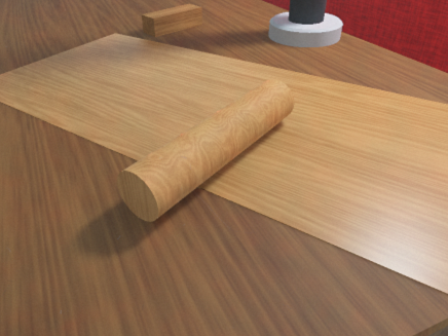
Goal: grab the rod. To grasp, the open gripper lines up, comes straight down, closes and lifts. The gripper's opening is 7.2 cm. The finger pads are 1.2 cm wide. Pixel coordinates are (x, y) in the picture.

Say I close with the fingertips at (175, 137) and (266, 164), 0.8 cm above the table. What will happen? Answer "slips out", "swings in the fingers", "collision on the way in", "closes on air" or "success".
success
